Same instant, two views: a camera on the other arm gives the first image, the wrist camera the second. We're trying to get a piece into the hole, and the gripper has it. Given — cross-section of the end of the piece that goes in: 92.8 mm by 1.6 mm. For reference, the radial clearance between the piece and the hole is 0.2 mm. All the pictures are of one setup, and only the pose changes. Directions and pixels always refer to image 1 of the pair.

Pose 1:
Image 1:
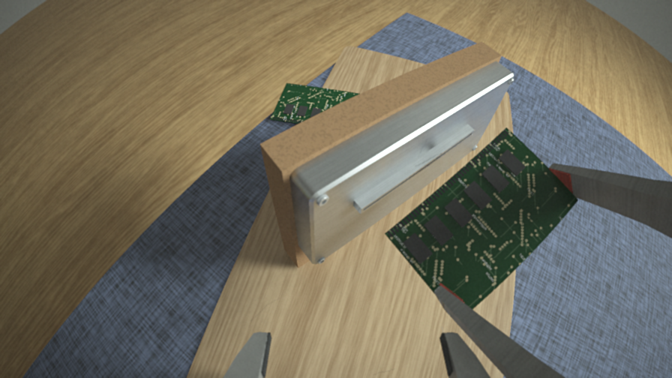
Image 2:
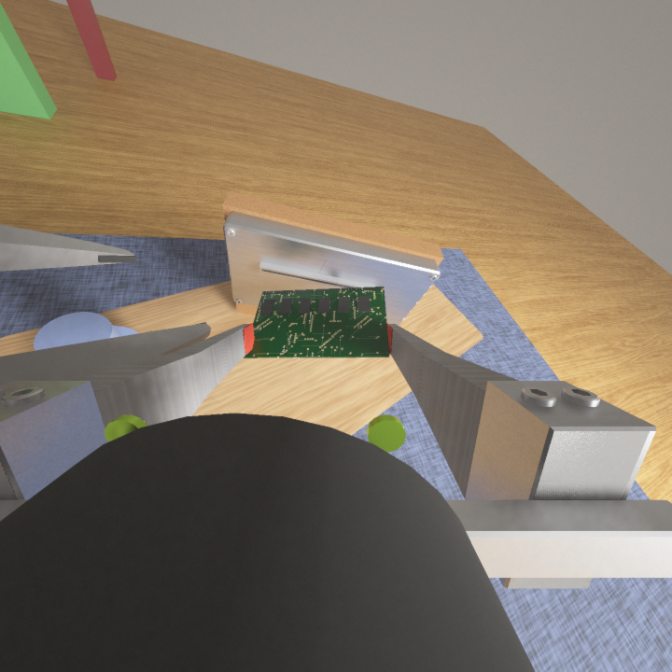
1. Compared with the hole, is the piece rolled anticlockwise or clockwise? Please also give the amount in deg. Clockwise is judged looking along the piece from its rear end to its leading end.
21° anticlockwise
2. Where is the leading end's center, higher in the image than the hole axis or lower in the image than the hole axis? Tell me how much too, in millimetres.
5.2 mm higher
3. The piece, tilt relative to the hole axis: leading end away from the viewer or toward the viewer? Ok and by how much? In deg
2° away
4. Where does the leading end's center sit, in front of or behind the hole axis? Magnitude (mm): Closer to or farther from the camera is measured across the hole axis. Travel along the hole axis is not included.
5.8 mm in front
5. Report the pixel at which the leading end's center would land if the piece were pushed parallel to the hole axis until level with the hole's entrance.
[430, 157]
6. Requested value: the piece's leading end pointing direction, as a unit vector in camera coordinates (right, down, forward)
[-0.58, -0.70, 0.42]

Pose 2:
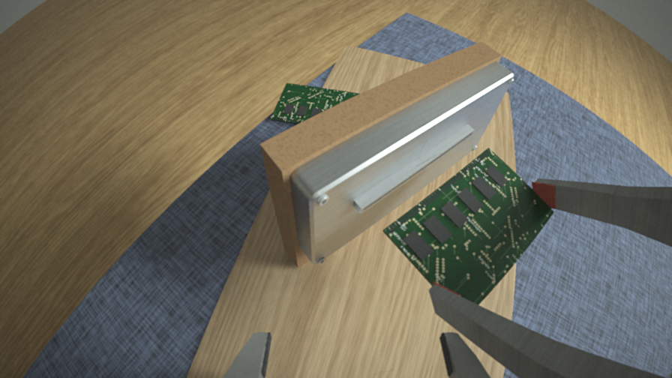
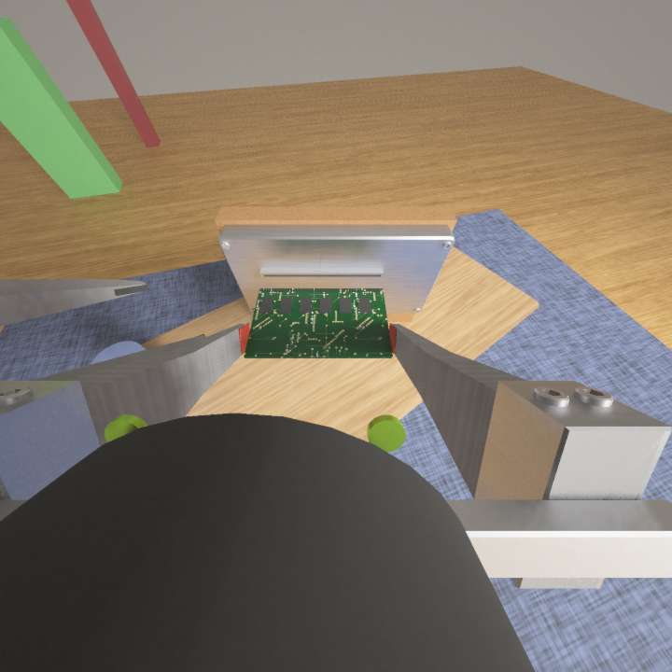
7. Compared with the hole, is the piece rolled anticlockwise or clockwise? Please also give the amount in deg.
0°
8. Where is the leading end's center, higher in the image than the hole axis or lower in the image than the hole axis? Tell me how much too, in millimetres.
0.0 mm
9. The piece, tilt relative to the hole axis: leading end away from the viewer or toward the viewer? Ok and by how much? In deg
0°
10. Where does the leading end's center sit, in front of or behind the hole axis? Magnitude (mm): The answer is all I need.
0.0 mm
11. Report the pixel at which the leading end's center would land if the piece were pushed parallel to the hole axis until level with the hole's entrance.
[425, 166]
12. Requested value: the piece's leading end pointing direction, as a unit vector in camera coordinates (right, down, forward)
[-0.61, -0.68, 0.40]

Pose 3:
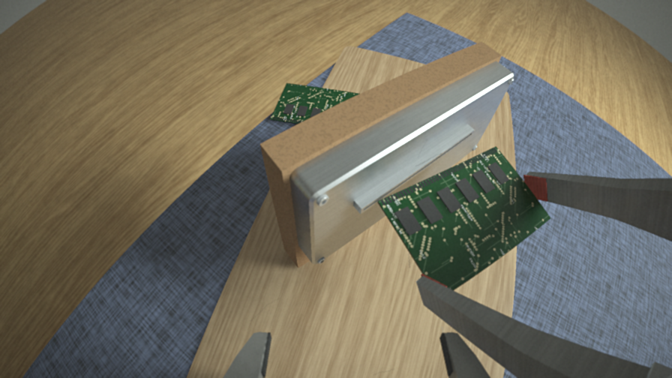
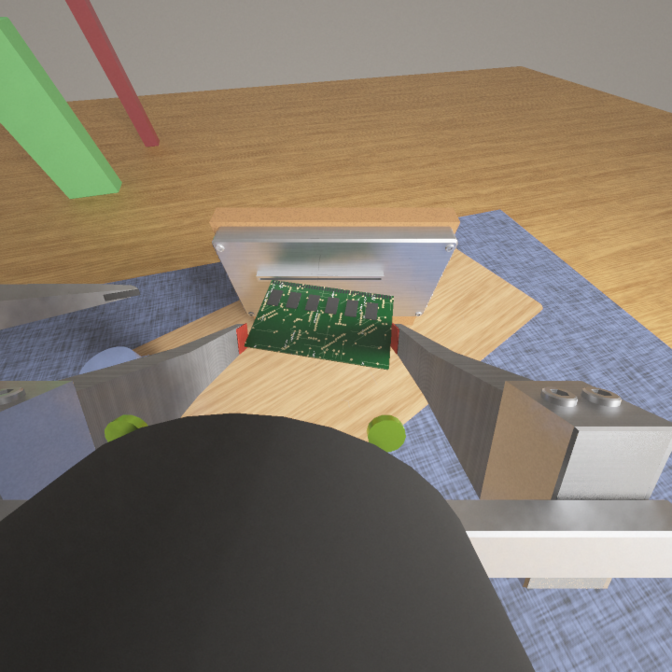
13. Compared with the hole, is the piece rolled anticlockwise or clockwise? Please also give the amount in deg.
0°
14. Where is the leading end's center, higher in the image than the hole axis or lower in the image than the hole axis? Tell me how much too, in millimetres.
5.8 mm higher
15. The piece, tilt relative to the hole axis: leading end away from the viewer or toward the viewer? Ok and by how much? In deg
5° away
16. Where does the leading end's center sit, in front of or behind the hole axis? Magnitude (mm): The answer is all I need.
6.6 mm behind
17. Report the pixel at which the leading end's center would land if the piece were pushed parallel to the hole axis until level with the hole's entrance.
[434, 161]
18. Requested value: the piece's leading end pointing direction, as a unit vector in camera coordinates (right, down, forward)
[-0.46, -0.78, 0.43]
